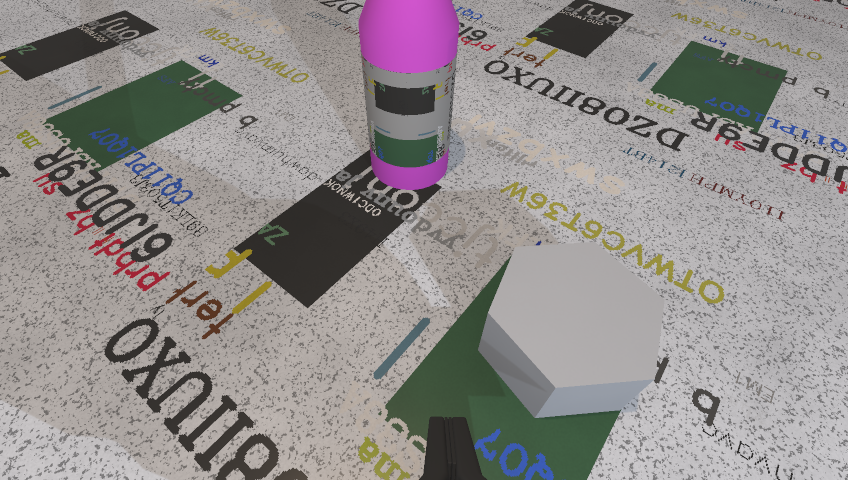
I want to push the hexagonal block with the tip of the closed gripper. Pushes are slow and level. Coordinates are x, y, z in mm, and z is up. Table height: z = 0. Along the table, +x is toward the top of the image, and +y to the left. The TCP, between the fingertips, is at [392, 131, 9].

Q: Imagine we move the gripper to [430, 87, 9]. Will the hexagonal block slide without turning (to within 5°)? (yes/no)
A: yes

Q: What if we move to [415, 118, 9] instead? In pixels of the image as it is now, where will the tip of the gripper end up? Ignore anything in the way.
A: [481, 370]
